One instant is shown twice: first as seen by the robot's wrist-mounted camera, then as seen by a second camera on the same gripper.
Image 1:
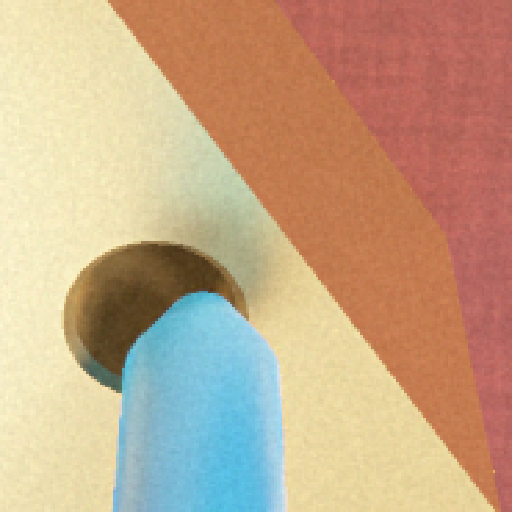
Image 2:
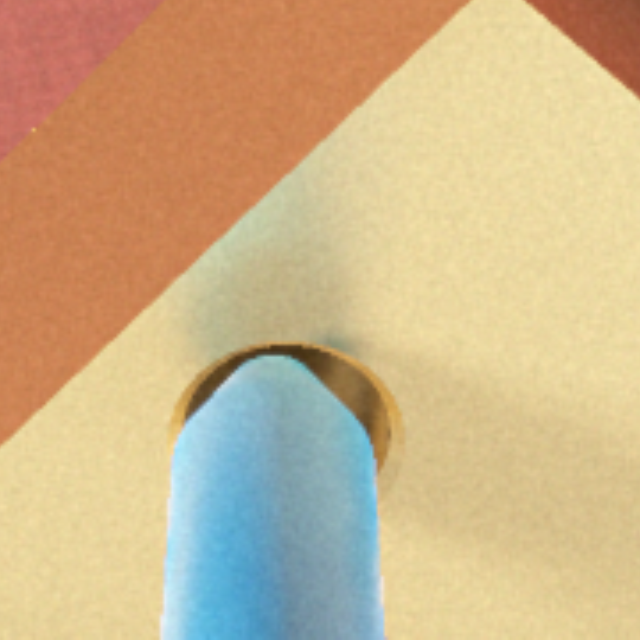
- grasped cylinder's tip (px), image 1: (202, 323)
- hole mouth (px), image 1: (155, 321)
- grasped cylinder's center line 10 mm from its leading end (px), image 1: (201, 405)
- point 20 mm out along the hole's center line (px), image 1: (146, 498)
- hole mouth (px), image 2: (286, 442)
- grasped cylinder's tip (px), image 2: (273, 394)
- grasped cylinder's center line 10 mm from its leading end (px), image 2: (273, 502)
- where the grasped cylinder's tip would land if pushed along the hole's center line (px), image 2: (273, 393)
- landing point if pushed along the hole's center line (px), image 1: (202, 322)
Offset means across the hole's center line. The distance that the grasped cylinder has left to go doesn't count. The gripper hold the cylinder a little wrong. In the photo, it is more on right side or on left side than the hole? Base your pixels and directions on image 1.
Right side
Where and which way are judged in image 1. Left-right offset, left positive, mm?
-3.7 mm
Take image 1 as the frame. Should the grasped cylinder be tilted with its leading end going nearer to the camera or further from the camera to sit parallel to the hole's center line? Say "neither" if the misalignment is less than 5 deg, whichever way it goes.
neither
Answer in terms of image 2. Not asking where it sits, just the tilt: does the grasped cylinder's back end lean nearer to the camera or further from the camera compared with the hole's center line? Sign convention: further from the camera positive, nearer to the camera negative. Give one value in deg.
0
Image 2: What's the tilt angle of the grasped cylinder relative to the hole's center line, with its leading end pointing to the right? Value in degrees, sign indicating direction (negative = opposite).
0
